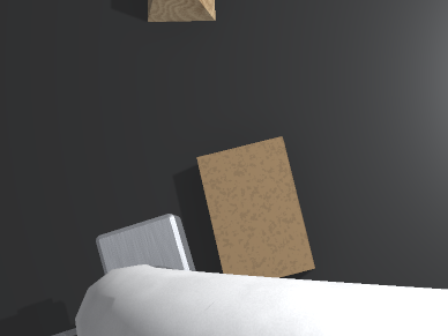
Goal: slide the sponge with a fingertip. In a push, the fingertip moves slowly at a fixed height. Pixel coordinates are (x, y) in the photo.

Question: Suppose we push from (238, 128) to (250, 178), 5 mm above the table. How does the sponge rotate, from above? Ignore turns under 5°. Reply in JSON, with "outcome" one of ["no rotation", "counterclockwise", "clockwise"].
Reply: {"outcome": "no rotation"}
